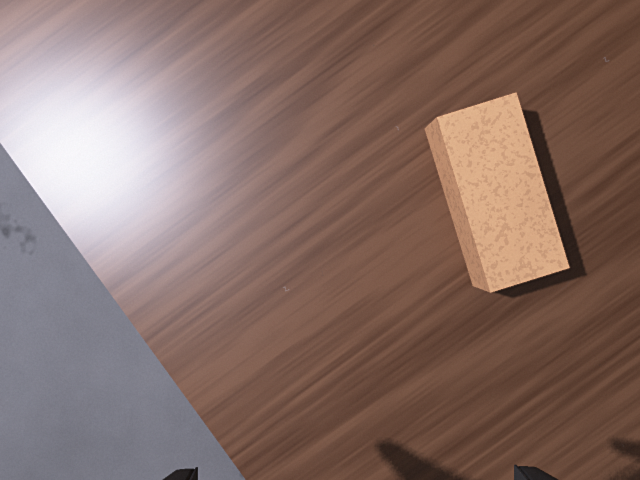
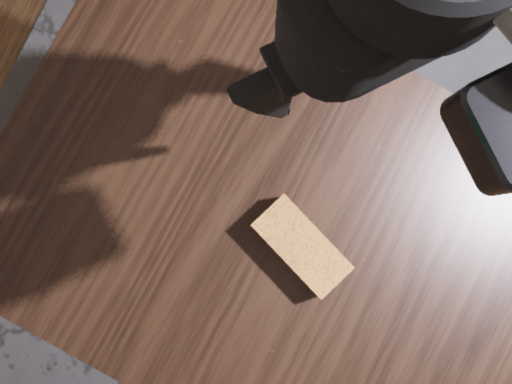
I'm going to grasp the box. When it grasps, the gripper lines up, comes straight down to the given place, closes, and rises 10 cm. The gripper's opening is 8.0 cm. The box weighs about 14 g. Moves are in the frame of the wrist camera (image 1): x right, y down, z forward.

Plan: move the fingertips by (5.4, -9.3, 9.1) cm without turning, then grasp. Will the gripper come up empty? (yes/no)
no

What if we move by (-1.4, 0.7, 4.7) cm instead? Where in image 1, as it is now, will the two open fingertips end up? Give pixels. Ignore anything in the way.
(185, 439) and (426, 437)

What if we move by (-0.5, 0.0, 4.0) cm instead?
(207, 424) and (456, 423)

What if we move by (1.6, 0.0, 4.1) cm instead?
(273, 424) and (521, 423)

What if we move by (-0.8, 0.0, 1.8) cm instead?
(181, 449) and (462, 447)
